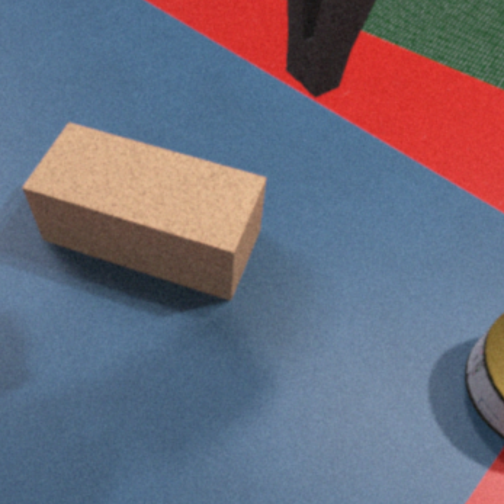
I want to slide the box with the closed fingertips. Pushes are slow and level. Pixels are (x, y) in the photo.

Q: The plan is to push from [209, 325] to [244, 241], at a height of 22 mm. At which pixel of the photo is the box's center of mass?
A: [148, 210]

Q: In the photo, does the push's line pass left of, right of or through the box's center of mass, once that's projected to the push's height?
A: Right of it

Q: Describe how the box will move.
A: It slides, and turns counterclockwise by about 25° (seen from above).
